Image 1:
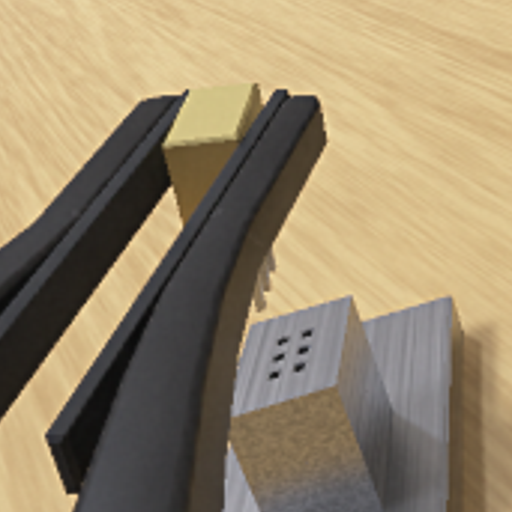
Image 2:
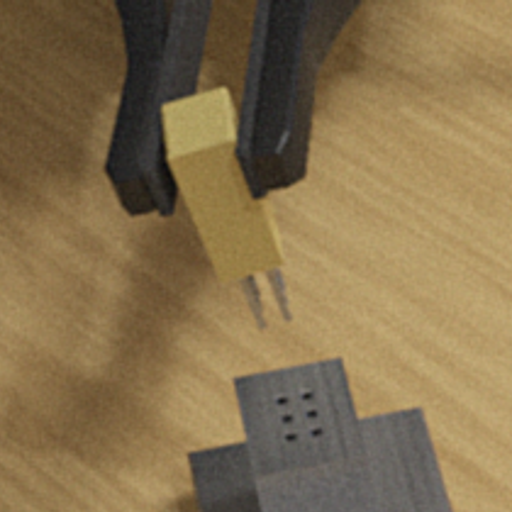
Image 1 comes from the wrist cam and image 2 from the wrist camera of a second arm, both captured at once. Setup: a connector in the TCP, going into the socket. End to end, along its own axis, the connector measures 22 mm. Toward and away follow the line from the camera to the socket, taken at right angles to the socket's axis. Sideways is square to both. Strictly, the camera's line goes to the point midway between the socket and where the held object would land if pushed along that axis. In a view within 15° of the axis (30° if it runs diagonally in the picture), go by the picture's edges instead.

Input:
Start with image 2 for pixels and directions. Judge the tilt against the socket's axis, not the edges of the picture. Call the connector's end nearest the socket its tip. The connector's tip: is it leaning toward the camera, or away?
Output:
toward

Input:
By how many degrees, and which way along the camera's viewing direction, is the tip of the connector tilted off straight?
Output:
7° toward the camera

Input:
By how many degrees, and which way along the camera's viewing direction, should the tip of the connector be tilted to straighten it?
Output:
7° away from the camera

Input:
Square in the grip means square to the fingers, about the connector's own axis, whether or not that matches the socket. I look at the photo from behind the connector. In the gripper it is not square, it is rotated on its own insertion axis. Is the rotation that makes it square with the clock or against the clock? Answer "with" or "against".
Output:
with

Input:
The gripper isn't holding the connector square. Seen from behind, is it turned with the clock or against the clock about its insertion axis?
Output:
It's turned against the clock.

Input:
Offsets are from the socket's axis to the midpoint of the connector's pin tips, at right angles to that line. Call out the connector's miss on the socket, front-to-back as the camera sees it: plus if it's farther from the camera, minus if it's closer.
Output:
+4 mm

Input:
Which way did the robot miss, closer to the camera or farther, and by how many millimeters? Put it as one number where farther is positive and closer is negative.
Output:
+4 mm

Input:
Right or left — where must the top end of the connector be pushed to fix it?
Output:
It must be pushed to the right.

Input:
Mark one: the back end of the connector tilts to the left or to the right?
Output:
left

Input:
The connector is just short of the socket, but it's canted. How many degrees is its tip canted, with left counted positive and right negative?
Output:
-10°
